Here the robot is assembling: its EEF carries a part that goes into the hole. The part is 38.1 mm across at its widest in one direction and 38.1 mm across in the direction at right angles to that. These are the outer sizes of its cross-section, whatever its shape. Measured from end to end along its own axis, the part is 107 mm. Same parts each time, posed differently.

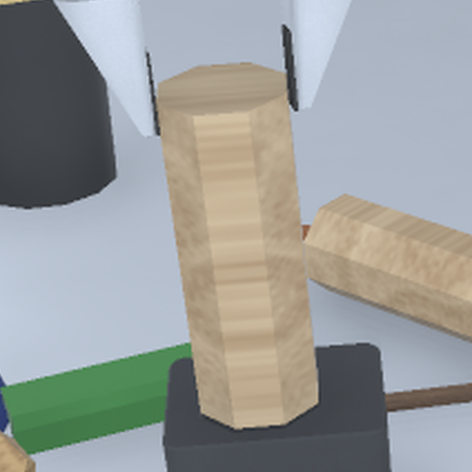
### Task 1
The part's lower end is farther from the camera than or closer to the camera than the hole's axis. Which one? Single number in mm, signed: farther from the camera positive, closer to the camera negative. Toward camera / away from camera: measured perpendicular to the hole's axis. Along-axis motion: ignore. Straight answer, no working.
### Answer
0.1

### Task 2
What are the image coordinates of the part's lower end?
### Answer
[260, 394]

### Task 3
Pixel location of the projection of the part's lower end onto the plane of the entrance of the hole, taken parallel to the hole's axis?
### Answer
[260, 398]

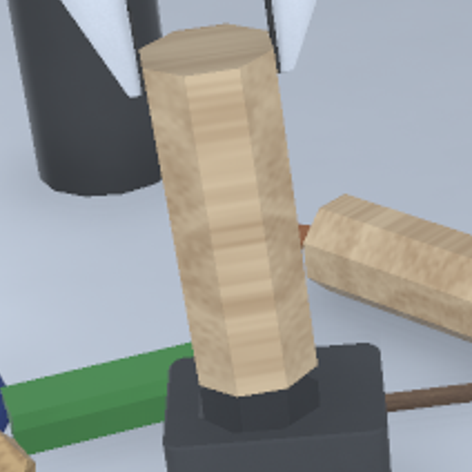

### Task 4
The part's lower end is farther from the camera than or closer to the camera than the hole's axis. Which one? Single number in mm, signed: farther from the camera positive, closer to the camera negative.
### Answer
0.3

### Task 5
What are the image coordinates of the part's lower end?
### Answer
[256, 363]

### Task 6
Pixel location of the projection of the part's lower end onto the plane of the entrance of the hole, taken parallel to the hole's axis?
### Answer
[260, 398]

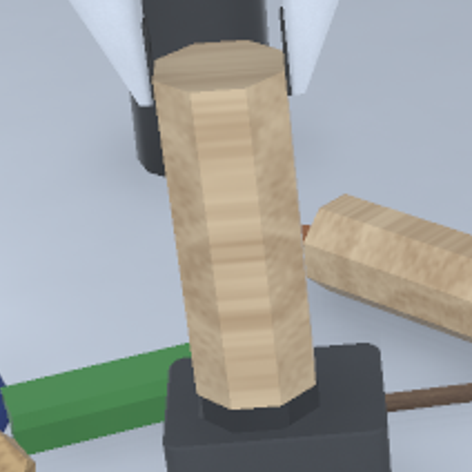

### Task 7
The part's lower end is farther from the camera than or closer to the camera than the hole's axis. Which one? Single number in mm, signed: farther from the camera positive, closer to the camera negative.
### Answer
0.0

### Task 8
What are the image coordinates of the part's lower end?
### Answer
[256, 376]

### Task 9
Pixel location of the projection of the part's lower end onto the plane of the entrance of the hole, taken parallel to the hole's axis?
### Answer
[259, 398]

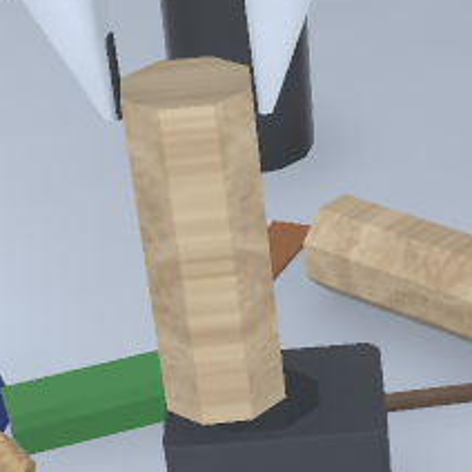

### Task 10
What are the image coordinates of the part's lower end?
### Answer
[226, 390]

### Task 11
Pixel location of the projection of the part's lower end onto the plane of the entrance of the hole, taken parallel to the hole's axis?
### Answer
[227, 400]

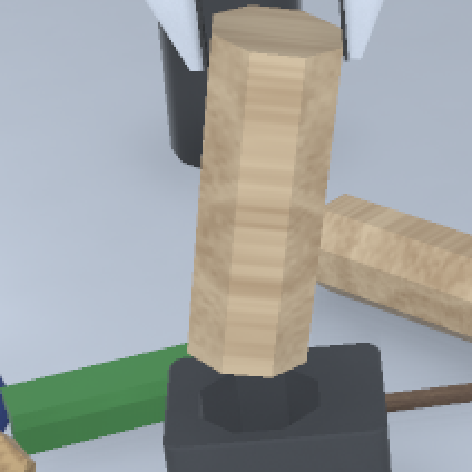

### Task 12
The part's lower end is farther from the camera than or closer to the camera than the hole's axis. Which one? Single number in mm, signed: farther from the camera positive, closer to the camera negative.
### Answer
4.3

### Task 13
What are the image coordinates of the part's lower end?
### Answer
[247, 345]

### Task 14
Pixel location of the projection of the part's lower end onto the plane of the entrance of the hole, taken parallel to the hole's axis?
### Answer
[253, 392]

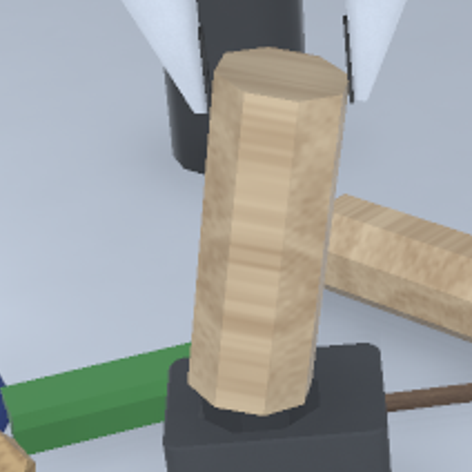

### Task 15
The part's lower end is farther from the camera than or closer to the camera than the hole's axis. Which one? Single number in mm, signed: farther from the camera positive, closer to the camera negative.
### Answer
1.2

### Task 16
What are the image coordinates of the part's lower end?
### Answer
[250, 381]

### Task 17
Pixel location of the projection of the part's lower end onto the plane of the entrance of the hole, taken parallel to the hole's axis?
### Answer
[252, 397]

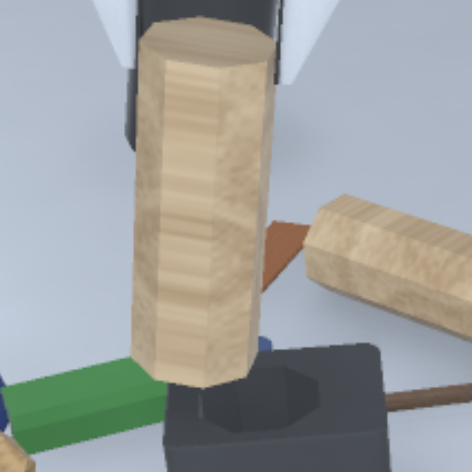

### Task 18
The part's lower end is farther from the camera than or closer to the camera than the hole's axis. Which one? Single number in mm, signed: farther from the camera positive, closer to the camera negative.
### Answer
7.6

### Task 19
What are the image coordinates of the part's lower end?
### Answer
[194, 355]

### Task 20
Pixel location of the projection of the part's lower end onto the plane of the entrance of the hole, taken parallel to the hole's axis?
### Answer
[200, 393]
